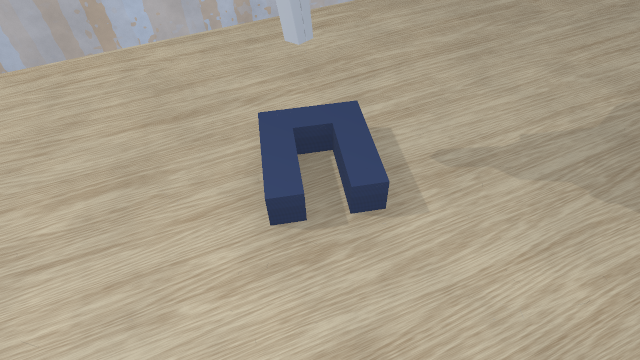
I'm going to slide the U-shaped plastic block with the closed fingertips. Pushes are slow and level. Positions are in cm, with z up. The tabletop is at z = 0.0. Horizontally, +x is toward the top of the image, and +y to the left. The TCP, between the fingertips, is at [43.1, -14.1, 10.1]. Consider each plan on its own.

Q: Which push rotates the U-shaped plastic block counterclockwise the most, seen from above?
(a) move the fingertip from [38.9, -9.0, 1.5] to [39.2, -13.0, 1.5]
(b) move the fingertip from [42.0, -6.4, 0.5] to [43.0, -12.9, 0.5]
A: (a)

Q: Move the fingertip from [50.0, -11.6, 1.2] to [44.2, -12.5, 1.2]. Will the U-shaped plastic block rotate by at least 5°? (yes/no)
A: yes

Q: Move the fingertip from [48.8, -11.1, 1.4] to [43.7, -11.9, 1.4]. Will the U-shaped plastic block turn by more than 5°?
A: Yes.

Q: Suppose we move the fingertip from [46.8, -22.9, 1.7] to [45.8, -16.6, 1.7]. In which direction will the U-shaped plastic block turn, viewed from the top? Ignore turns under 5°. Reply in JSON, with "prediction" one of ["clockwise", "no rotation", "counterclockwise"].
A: {"prediction": "counterclockwise"}

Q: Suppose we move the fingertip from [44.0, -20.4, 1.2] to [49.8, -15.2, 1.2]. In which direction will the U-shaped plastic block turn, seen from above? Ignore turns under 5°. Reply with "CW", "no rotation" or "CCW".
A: CCW

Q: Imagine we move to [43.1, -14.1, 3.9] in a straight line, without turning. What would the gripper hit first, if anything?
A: Nothing

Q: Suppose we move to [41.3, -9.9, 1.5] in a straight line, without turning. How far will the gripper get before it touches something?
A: About 8.2 cm

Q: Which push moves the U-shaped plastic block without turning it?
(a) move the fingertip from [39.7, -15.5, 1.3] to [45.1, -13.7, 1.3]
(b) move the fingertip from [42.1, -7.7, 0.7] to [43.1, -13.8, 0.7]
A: (a)
